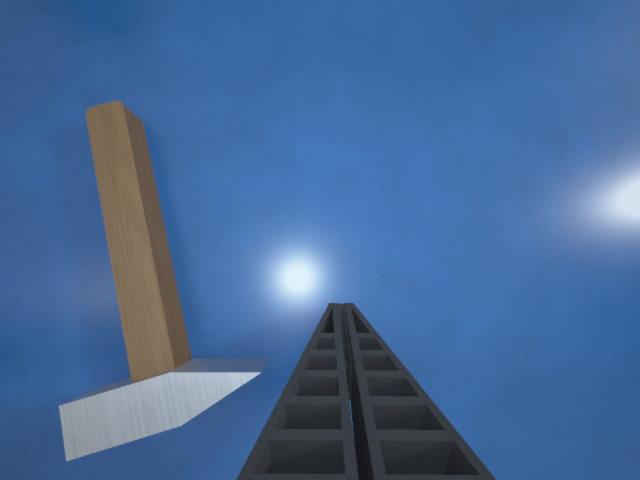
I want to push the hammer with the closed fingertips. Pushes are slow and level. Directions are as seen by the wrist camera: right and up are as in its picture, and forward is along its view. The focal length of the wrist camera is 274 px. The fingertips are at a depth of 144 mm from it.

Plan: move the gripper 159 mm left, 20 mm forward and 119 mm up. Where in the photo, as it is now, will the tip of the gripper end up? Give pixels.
(71, 108)

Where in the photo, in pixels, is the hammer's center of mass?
(156, 380)

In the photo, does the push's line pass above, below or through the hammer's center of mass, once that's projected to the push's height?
Above it

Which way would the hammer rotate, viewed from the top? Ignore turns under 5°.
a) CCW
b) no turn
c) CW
a

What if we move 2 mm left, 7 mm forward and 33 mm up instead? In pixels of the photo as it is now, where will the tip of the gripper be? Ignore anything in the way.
(336, 253)
